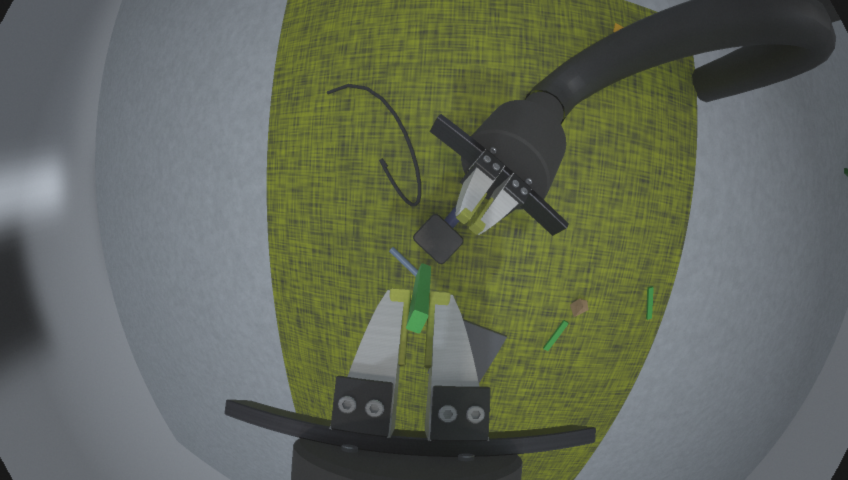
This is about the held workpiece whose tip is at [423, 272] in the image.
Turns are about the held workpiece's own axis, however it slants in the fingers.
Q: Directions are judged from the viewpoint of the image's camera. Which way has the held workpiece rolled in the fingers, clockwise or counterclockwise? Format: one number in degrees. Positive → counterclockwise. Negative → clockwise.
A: -18
